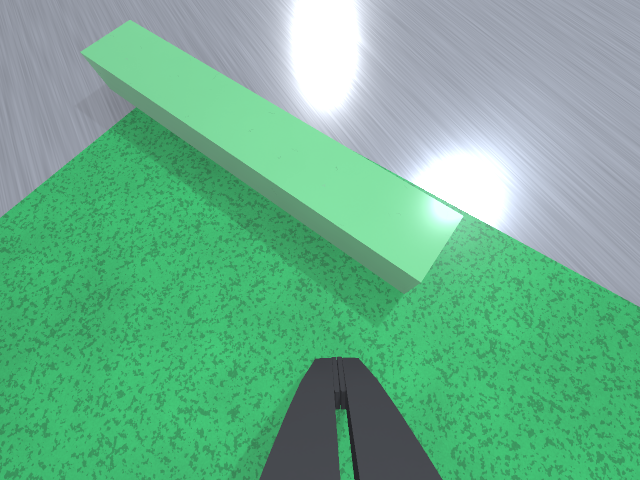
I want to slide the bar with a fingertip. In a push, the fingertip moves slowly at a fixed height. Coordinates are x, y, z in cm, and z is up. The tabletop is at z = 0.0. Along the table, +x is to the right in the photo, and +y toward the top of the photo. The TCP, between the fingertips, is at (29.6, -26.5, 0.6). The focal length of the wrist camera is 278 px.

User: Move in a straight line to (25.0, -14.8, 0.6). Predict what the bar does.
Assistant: It slides, and turns counterclockwise by about 15° (seen from above).
